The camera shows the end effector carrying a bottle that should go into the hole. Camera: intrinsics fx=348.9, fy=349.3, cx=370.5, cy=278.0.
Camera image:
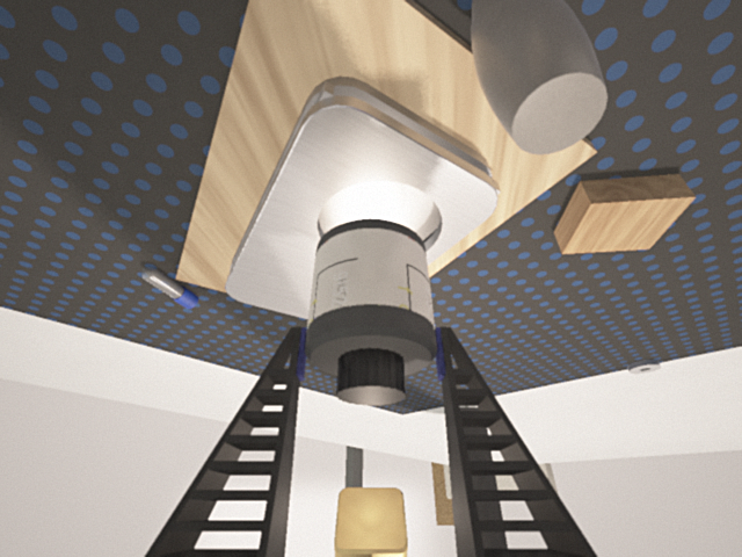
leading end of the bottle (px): (370, 252)
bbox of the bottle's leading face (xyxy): [321, 218, 420, 279]
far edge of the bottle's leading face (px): (371, 279)
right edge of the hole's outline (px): (441, 229)
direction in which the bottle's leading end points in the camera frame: [0.00, -0.83, 0.56]
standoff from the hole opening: 12.2 mm
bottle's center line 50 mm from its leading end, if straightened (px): (370, 370)
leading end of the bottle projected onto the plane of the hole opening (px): (370, 230)

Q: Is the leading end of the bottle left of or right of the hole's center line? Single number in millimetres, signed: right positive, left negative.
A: -3.8
